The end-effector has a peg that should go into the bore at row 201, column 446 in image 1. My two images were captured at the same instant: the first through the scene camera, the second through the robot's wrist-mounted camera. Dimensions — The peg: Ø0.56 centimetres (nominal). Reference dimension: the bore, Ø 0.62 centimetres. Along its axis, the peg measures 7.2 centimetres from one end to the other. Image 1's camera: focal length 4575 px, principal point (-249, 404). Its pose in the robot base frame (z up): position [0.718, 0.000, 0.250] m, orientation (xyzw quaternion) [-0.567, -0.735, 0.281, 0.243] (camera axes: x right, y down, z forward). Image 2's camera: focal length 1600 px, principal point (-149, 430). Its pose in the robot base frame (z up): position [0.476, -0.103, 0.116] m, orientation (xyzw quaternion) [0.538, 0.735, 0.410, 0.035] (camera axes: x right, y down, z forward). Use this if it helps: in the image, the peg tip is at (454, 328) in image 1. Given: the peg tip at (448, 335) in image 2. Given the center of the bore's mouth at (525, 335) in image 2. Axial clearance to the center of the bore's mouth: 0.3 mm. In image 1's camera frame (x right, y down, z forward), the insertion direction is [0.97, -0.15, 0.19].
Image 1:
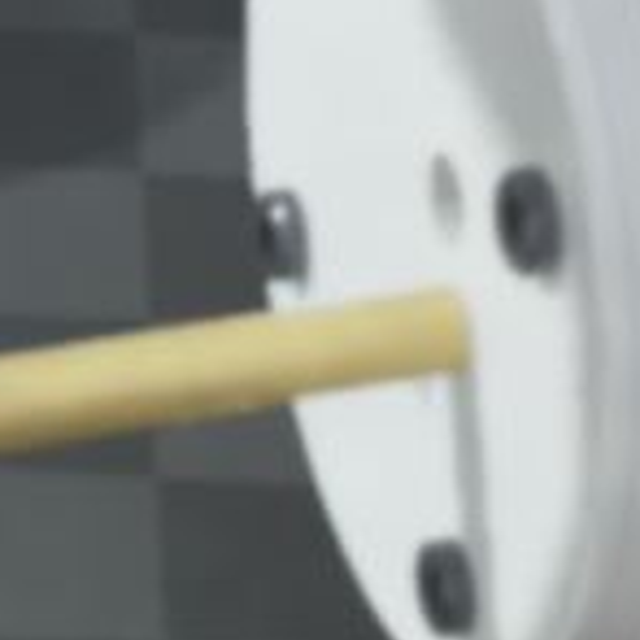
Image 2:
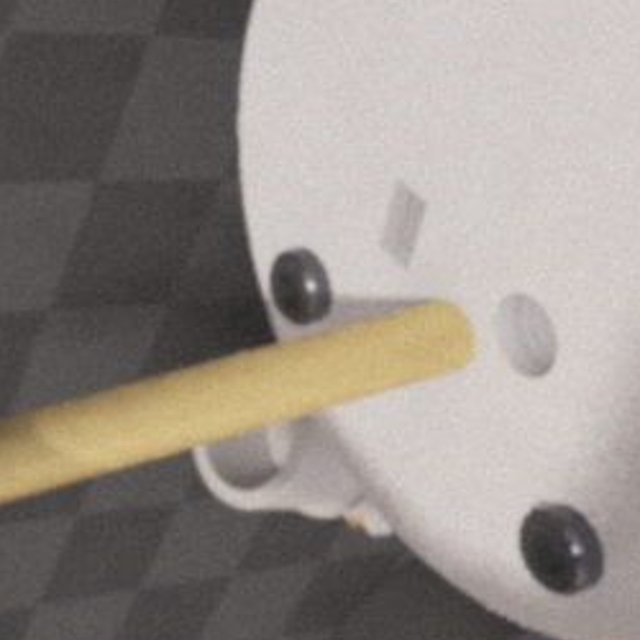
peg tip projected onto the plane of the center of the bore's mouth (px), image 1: (458, 327)
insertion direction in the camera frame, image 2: [0.92, -0.28, 0.27]
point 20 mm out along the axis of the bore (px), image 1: (137, 246)
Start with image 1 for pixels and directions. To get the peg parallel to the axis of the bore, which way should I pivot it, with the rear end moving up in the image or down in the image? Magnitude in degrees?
1° up
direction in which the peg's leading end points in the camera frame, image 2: [0.93, -0.25, 0.26]
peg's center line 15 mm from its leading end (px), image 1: (223, 367)
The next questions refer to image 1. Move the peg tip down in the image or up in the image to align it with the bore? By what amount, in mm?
7.9 mm up
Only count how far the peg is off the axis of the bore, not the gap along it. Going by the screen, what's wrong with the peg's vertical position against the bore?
It's low
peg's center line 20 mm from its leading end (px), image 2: (216, 400)
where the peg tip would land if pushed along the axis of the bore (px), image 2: (451, 334)
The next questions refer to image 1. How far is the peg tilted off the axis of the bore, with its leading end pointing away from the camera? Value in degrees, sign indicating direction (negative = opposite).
-2
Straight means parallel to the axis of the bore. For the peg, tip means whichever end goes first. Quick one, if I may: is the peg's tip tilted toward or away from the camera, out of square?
Toward
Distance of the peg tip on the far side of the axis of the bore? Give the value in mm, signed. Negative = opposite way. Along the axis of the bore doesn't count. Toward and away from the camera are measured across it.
1.3
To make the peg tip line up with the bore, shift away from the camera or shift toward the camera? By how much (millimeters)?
1.3 mm toward
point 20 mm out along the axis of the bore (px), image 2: (285, 414)
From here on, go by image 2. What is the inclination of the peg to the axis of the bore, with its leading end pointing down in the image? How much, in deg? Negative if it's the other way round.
2
